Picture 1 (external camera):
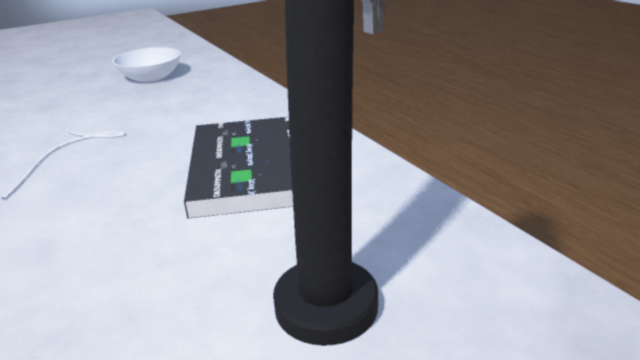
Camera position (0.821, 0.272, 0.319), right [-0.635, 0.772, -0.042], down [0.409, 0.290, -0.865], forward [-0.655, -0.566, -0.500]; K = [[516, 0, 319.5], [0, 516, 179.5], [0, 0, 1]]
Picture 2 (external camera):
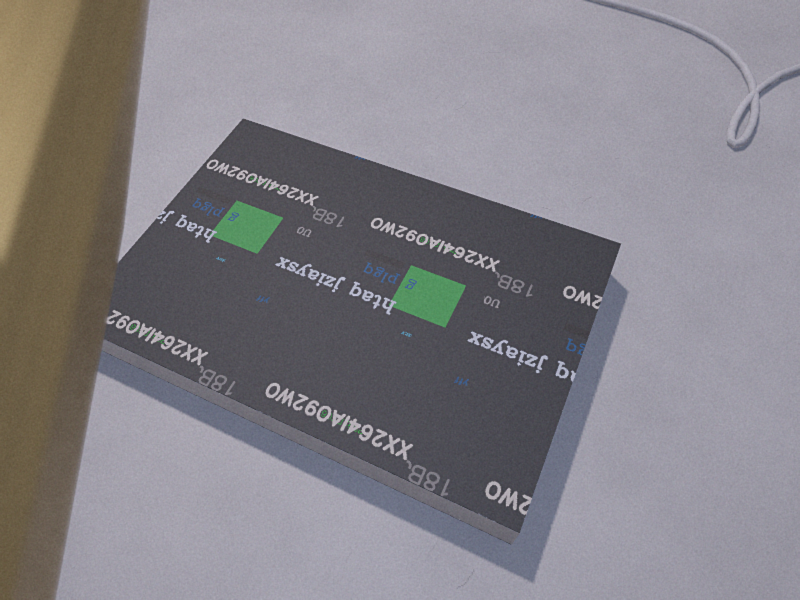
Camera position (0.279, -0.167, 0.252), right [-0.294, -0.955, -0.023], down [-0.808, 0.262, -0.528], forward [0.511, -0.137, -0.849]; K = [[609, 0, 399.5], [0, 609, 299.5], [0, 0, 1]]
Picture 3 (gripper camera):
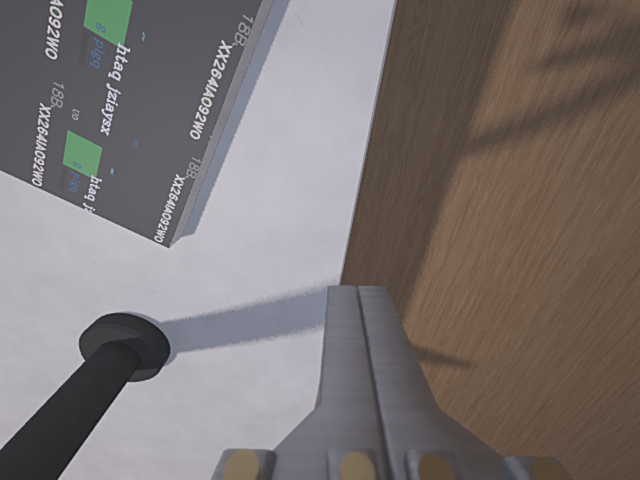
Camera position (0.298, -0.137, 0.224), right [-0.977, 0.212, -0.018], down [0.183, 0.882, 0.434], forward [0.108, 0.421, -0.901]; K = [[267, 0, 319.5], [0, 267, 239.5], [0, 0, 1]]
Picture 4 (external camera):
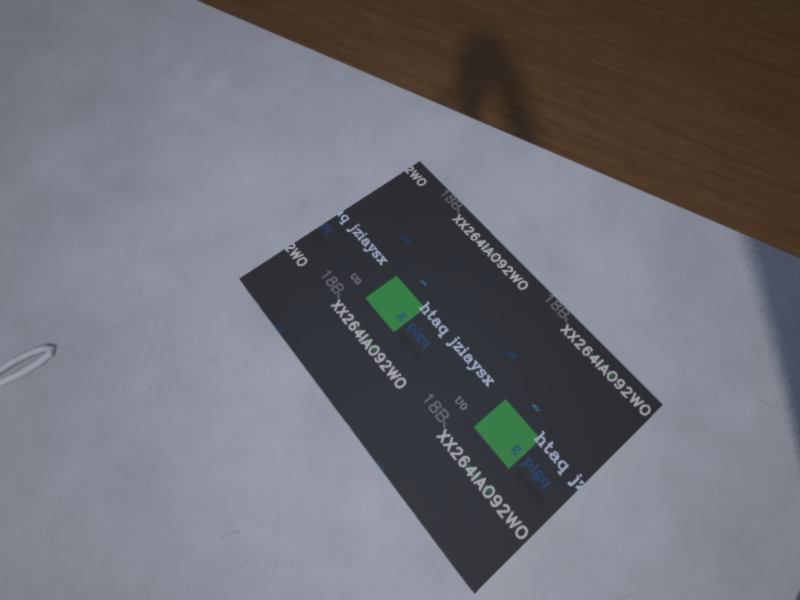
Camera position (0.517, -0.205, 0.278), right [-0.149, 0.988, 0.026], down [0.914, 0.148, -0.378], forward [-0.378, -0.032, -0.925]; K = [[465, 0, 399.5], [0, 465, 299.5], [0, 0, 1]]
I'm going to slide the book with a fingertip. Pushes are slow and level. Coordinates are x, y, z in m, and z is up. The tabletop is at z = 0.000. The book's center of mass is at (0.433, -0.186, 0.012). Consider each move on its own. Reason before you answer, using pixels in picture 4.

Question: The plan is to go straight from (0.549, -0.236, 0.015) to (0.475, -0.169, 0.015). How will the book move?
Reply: Center of mass: (440, 344)
Path: (314, 548) to (462, 420)
Looking along the push, its line passes 0.041 m right of the center of mass.
Pushing on the right turns it counterclockwise.
Answer: It slides, and turns counterclockwise by about 20° (seen from above).

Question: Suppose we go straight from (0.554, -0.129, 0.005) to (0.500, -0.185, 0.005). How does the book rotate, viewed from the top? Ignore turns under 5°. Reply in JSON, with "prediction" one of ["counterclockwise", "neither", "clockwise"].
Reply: Center of mass: (440, 344)
Path: (522, 593) to (427, 464)
Looking along the push, its line passes 0.048 m left of the center of mass.
Pushing on the left turns it clockwise.
Answer: {"prediction": "clockwise"}
